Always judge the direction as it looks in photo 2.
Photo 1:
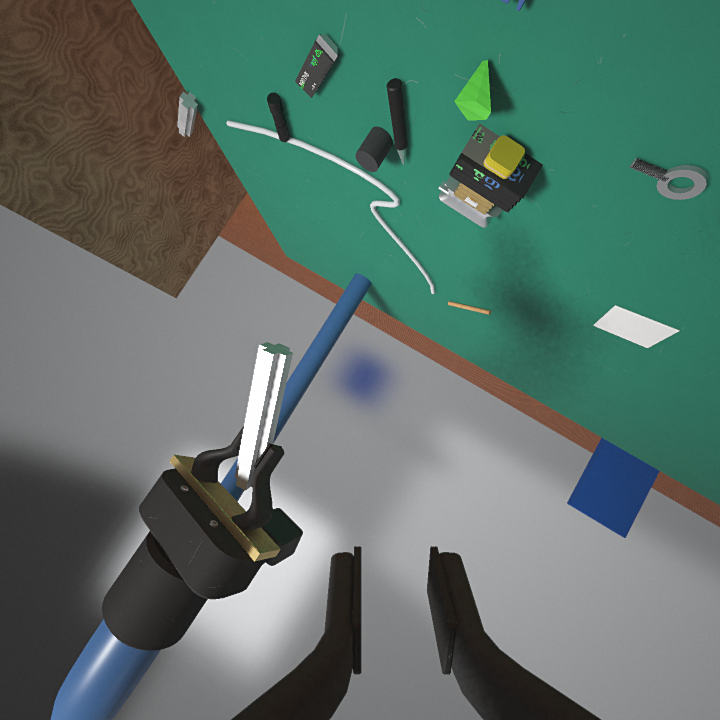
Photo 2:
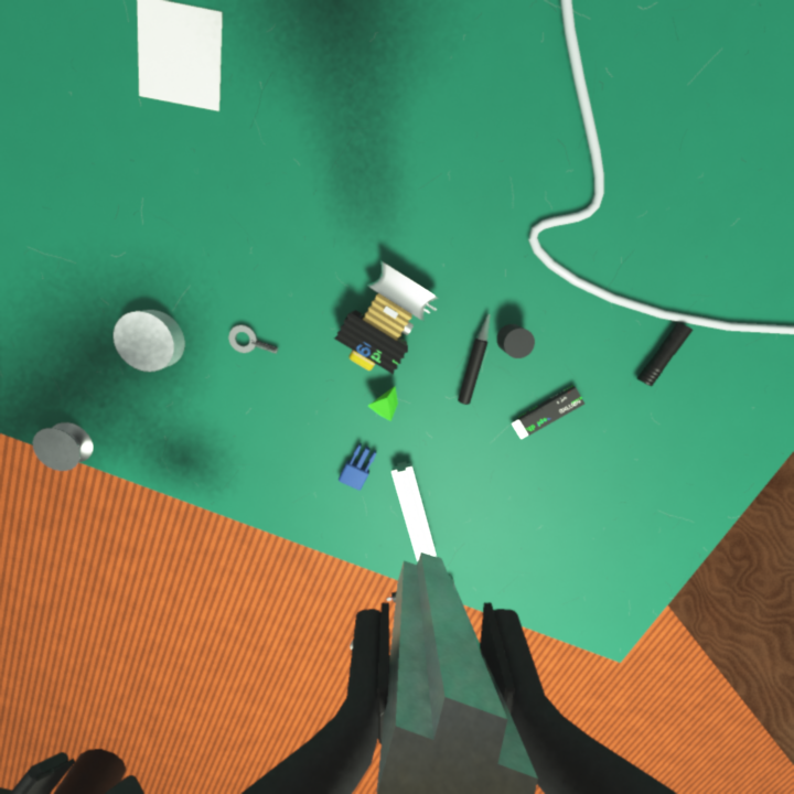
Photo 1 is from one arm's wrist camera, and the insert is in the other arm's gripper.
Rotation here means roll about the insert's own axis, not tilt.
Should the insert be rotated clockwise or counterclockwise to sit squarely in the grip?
Counterclockwise
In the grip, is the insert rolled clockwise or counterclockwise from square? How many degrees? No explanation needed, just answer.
17° clockwise
